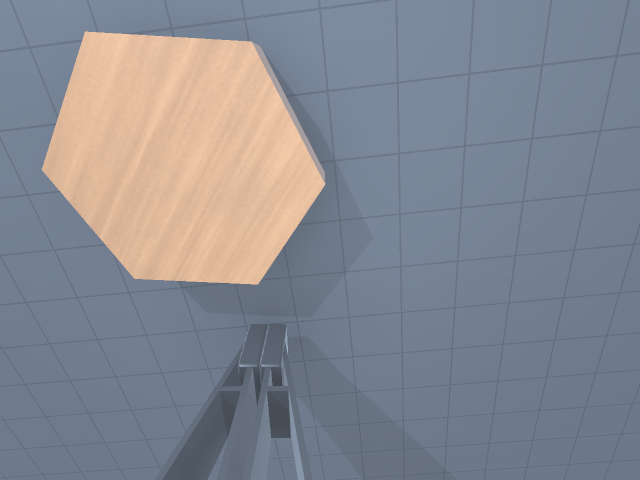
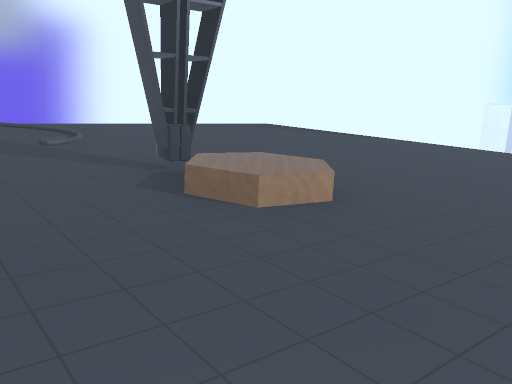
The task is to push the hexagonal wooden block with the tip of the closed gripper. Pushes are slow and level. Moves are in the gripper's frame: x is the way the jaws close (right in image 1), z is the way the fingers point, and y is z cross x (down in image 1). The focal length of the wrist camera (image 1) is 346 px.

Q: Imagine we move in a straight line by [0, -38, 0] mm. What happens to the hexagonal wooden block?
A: It slides, and turns counterclockwise by about 10° (seen from above).

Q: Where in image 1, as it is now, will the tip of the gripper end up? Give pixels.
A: [263, 247]
